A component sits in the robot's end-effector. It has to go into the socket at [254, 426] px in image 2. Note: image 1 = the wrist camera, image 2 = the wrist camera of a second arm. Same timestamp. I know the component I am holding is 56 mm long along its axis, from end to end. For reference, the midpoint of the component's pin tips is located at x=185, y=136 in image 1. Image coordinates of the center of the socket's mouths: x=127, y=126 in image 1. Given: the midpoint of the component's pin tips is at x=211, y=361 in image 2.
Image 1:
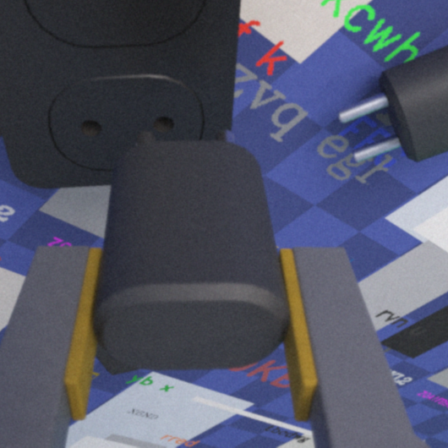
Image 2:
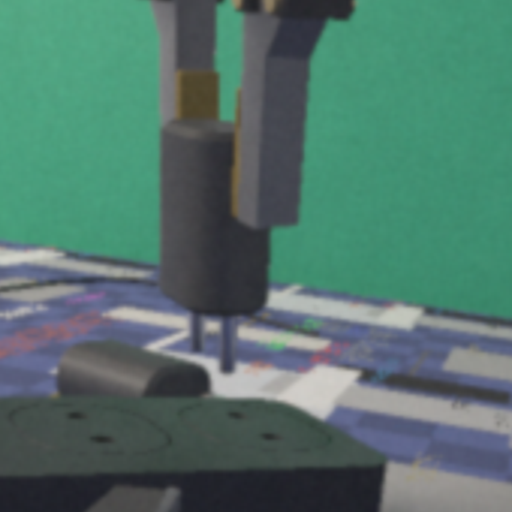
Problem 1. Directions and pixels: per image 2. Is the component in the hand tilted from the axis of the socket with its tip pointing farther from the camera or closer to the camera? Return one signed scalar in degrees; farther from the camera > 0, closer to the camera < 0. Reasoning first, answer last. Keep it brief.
If it were straight, the component would be seen about 79° from end-on
It's seen about 73° from end-on
Its tail end leans 79 - 73 = 6° closer to the camera, so its tip points farther from the camera
=> +6

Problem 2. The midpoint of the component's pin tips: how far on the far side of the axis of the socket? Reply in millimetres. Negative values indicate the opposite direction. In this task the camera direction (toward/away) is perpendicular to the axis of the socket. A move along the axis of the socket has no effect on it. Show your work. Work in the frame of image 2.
Image 2: tip at x=211, y=361, socket at x=254, y=426
Image 1: tip at x=185, y=136, socket at x=127, y=126
Let g be the gap along the axis, d the offset away from image 2's camera, and s the offset to the right in image 2
s ≈ -12.1 mm
In image 2 it looks 14.6 mm out along the axis: 0.97 g + 0.25 d + 0.01 s = 14.6
In image 1 it looks 13.8 mm across the axis (right is positive): 0.92 d - 0.39 s = 13.8
Solving: g = 12.6 mm, d = 9.9 mm
=> +9.9

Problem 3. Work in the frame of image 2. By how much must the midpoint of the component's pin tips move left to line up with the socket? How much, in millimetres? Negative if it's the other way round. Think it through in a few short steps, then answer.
Tip at x=211, y=361, socket at x=254, y=426
Gap along the axis ≈ 12.6 mm
Pushed straight in, it lands at x=206, y=410
Its miss has a component of 49.5 px left
Scale that way ≈ 4.1 px/mm
Offset = 49.5 / 4.1 = 12.1 mm
=> -12.1

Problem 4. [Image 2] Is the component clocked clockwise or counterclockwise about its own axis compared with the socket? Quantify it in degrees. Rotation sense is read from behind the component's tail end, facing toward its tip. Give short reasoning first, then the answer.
Across its tip, its midline runs from x=203, y=362 to x=219, y=360
Matched to the socket, that would run from x=203, y=362 to x=219, y=360
So it's rolled about 0°
=> 0°
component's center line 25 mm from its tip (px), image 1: x=187, y=206
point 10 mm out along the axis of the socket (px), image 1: x=127, y=152
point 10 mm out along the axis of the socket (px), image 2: x=258, y=385
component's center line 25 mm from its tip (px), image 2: x=214, y=261
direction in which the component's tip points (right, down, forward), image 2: [-0.06, 0.94, 0.34]
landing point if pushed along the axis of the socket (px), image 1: x=181, y=104

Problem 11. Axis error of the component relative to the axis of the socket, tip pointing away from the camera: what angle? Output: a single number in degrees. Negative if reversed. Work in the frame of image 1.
+7

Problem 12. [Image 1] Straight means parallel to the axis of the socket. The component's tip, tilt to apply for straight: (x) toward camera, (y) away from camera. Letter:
x

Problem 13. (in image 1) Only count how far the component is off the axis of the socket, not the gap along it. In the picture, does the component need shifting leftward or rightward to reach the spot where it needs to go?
It needs shifting leftward.

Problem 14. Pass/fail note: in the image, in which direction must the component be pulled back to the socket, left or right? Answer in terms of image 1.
Left
